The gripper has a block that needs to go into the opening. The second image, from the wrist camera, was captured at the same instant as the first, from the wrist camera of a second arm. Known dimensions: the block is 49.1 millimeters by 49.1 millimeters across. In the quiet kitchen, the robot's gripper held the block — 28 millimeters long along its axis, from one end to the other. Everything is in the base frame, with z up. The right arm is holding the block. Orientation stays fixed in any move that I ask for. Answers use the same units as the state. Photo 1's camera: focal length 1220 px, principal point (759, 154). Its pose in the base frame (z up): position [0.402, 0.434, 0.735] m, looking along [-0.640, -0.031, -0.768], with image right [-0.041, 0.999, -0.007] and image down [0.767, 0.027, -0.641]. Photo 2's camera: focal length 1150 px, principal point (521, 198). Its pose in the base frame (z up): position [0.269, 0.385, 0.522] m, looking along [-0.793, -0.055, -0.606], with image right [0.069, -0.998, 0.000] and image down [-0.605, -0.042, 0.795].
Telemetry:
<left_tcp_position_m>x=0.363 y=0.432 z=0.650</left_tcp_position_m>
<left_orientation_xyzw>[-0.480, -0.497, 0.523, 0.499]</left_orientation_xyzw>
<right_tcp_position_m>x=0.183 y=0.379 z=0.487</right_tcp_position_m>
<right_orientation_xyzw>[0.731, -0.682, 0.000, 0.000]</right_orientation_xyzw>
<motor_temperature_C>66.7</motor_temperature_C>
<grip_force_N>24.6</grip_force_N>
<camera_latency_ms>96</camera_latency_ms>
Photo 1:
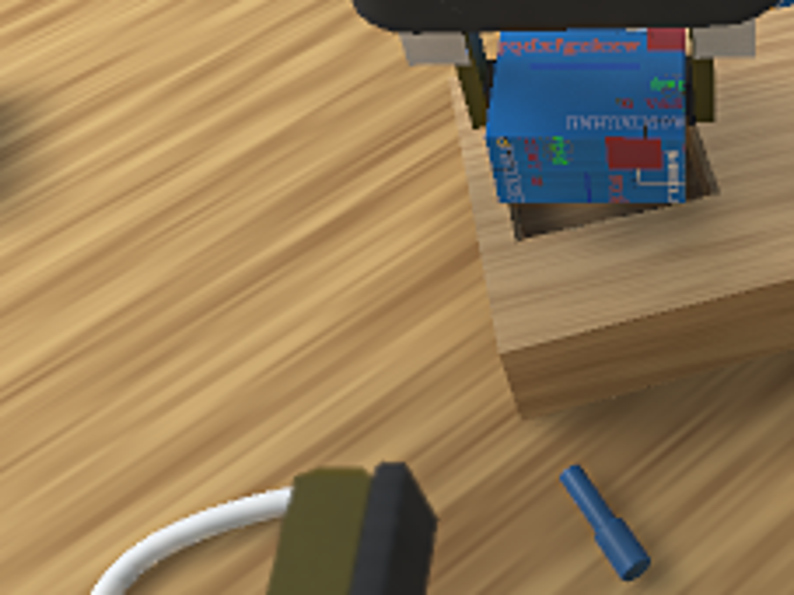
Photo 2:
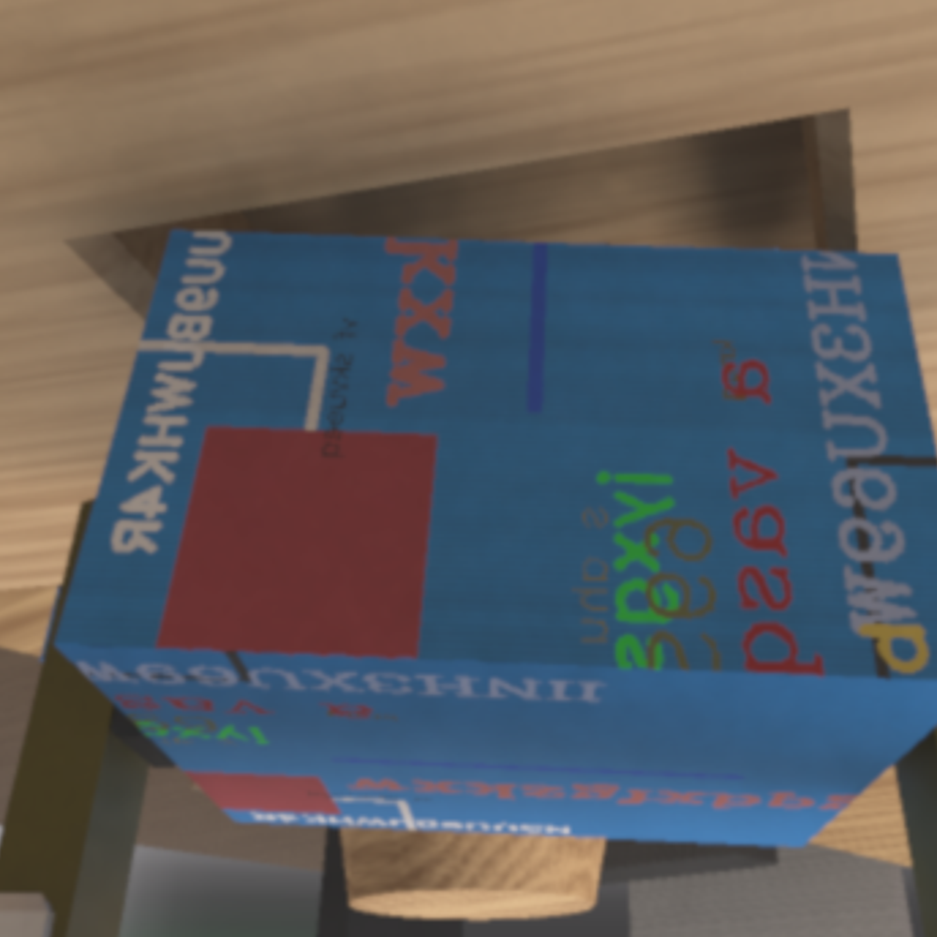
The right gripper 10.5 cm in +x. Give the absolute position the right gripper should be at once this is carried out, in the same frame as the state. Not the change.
x=0.288 y=0.379 z=0.487
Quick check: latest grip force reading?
24.6 N
